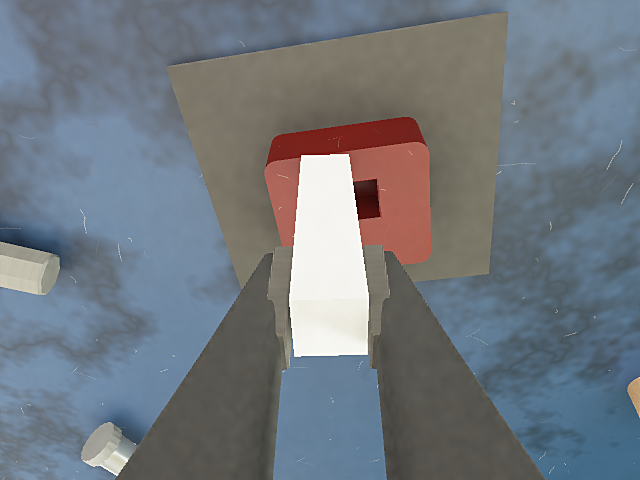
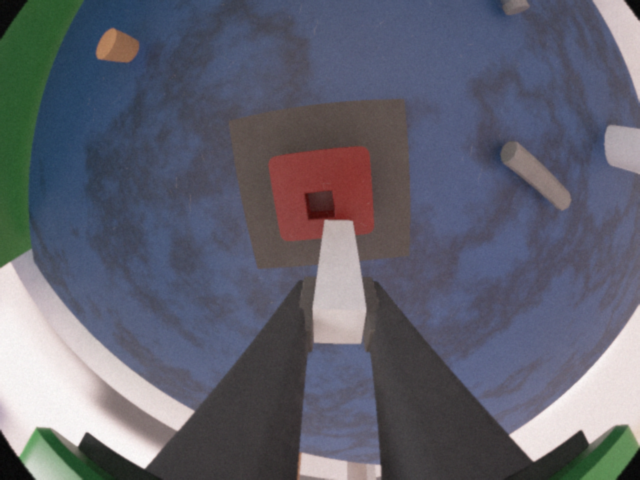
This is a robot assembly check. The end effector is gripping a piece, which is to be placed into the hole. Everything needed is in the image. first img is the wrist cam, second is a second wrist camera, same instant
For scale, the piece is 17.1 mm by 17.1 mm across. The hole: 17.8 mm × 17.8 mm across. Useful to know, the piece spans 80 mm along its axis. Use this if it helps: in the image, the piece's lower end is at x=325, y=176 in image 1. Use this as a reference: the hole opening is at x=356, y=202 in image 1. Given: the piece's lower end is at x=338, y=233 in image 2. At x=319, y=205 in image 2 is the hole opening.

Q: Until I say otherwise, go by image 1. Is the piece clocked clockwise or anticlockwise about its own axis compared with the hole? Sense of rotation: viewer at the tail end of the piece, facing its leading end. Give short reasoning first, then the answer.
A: Across its leading end, its midline runs from x=302, y=177 to x=348, y=175
Matched to the hole, that would run from x=302, y=179 to x=348, y=173
So it's rolled about 7° clockwise
Answer: clockwise
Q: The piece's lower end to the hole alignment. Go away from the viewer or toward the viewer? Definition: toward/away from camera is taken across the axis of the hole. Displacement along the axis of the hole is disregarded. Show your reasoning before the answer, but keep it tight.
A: Image 1: leading end at x=325, y=176, hole at x=356, y=202
Image 2: leading end at x=338, y=233, hole at x=319, y=205
Let g be the gap along the axis, d the offset away from image 1's camera, and s the offset to the right in image 1
s ≈ -11.4 mm
In image 1 it looks -10.5 mm out along the axis: 0.52 g + 0.85 d + 0.05 s = -10.5
In image 2 it looks 14.8 mm out along the axis: 0.25 g - 0.94 d + 0.21 s = 14.8
Solving: g = 7.5 mm, d = -16.3 mm
Answer: away
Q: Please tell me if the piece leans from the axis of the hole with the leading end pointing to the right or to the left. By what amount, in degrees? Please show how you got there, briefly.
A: Leading end at x=325, y=176
50 mm back along its center line: x=327, y=253
If it were straight, that would be at x=324, y=260
The difference has a component of 3.6 px to the right
At about 3.57 px/mm, that's 3.6 / 3.57 = 1.0 mm
Its tail end leans asin(1.0 / 50) = 1° that way, so its leading end points to the left
Answer: left, 1°
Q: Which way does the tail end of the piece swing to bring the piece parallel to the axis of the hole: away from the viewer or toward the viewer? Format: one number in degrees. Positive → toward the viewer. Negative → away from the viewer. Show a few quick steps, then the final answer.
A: Leading end at x=325, y=176
50 mm back along its center line: x=327, y=253
If it were straight, that would be at x=324, y=260
The difference has a component of 6.7 px toward the viewer
At about 2.83 px/mm, that's 6.7 / 2.83 = 2.4 mm
Its tail end leans asin(2.4 / 50) = 3° that way, so its leading end points away from the viewer
Answer: -3
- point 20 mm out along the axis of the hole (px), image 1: x=359, y=230
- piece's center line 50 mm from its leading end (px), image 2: x=338, y=278
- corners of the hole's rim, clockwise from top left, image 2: x=304, y=193, x=332, y=190, x=335, y=217, x=308, y=220
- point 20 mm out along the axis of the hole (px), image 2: x=318, y=214
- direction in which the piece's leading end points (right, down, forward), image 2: [0.04, -0.41, 0.91]
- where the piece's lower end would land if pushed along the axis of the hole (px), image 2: x=338, y=229
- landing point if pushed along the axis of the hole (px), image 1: x=325, y=167
